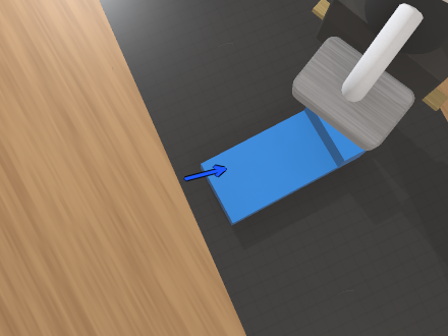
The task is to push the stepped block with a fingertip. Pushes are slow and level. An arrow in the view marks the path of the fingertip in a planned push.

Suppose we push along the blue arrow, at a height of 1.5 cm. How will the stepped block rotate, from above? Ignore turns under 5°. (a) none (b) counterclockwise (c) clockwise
a
